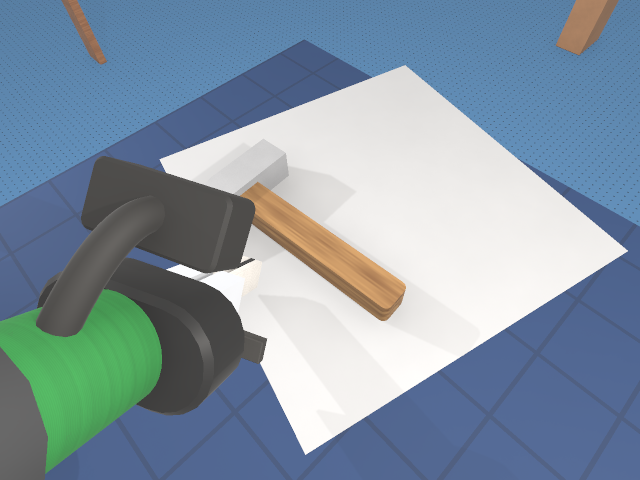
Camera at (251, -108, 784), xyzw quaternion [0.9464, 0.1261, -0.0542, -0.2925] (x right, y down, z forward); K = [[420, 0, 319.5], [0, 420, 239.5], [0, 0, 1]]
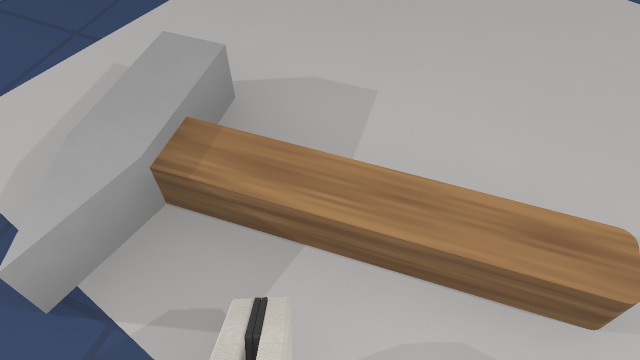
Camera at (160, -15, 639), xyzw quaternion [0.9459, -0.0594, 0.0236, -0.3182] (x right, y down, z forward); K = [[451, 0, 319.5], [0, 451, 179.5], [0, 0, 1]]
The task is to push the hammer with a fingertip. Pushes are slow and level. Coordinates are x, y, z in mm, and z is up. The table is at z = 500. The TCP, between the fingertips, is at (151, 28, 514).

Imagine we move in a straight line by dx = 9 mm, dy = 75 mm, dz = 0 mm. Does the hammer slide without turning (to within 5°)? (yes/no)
no
